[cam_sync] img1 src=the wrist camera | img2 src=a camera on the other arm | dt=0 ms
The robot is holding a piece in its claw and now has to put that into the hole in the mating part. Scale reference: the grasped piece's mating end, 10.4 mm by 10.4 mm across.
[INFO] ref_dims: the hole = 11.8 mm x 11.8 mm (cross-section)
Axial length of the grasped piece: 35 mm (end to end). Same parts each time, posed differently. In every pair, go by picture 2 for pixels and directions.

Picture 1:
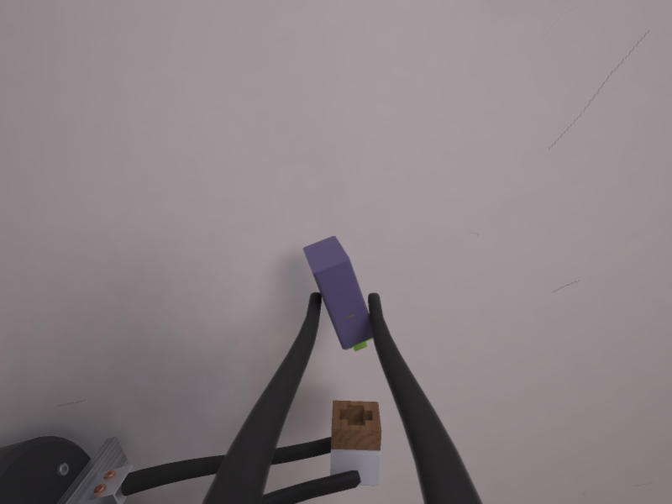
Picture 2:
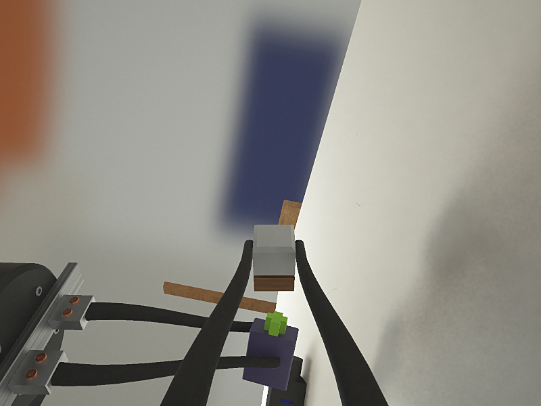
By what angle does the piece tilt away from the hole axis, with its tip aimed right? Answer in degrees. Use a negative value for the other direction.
+9.0

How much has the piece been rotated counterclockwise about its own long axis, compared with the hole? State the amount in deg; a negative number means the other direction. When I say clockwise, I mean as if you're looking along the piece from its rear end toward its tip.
+12.1

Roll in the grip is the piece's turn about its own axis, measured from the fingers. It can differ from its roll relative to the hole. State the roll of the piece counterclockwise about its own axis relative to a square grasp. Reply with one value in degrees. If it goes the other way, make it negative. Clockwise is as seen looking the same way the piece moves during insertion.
+13.6

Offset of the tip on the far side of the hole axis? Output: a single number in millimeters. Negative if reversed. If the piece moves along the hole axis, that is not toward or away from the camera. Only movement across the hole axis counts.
-0.4

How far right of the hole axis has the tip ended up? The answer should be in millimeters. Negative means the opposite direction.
+1.5

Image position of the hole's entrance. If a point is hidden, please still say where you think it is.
(274, 276)

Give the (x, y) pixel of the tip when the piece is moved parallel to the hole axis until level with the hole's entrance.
(277, 277)

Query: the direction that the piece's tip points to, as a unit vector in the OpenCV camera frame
[0.16, -0.95, -0.26]

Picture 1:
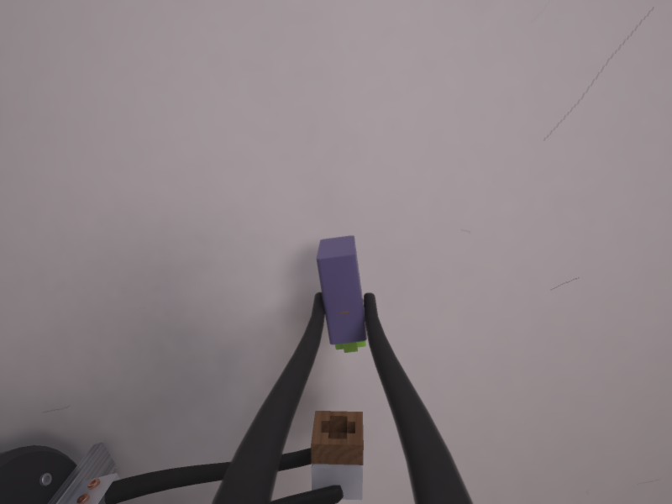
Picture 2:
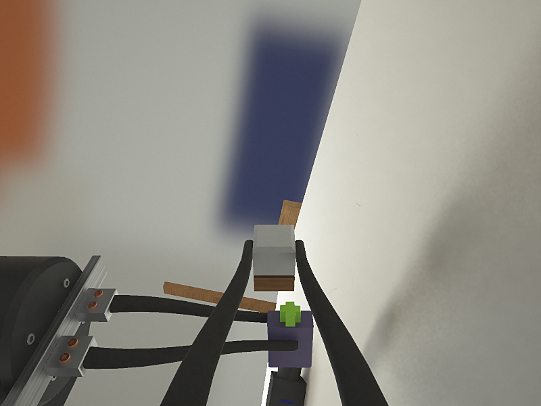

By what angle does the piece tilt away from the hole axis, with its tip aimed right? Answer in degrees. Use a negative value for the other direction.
-0.8

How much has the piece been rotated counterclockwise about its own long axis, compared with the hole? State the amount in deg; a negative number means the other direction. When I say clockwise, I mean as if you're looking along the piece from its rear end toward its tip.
+0.9

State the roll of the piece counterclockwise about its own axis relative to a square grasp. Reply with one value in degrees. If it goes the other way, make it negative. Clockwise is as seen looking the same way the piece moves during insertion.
-0.1

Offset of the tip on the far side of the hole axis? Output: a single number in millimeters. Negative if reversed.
+4.2

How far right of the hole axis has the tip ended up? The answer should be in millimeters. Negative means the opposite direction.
+7.9

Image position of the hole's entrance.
(274, 276)

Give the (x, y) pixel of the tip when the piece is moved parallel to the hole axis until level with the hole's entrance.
(291, 269)

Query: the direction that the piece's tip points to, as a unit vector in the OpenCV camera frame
[-0.01, -0.89, -0.45]

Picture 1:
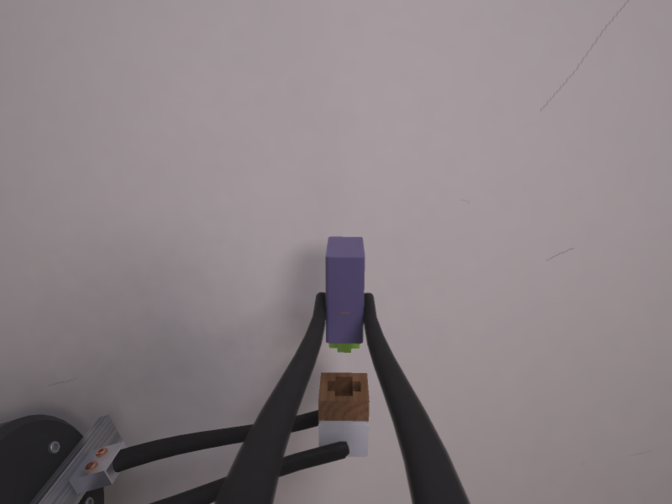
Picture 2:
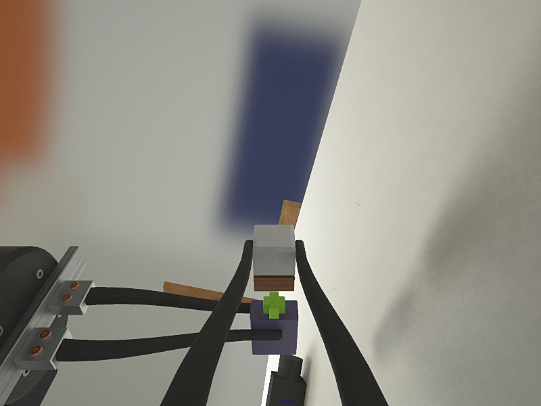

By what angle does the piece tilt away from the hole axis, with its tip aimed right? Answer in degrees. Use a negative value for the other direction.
0.0

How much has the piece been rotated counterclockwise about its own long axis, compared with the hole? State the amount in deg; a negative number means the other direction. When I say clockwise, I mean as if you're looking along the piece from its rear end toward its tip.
0.0

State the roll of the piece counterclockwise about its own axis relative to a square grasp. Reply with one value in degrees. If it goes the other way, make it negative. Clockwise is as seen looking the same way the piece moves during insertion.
0.0

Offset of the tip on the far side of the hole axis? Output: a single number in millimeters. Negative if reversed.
0.0

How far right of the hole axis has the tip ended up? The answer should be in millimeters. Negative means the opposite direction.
0.0

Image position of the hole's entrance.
(274, 276)

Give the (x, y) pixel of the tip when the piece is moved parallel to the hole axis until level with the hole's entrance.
(274, 276)

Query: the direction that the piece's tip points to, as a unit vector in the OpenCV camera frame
[0.00, -0.82, -0.57]

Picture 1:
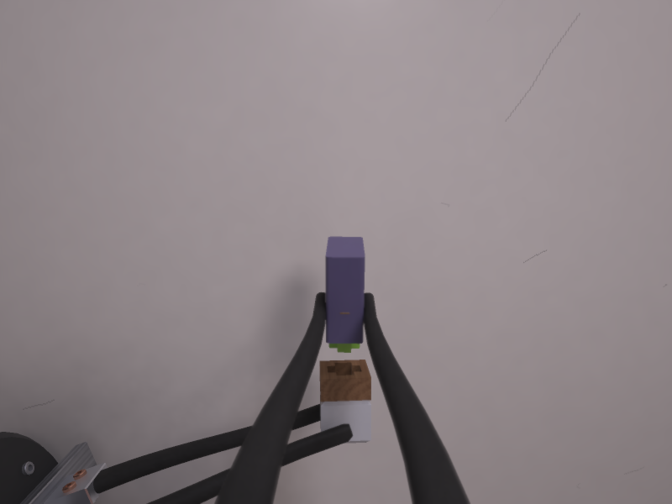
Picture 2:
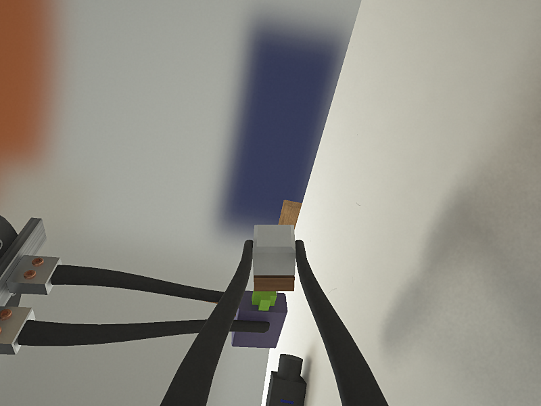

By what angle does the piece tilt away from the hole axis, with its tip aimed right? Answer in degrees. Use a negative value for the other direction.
+10.4

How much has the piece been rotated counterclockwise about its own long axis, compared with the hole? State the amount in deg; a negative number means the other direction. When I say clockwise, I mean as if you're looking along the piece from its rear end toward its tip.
-4.3

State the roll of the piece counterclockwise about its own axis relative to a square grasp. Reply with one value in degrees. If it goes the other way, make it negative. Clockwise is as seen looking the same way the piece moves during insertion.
0.0

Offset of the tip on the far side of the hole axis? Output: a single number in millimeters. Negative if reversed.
-0.1

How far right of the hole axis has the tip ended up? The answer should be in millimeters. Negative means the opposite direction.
-4.1

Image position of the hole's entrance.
(274, 276)

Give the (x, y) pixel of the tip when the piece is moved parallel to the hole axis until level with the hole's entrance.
(265, 276)

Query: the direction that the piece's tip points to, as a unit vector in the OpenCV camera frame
[0.18, -0.81, -0.56]
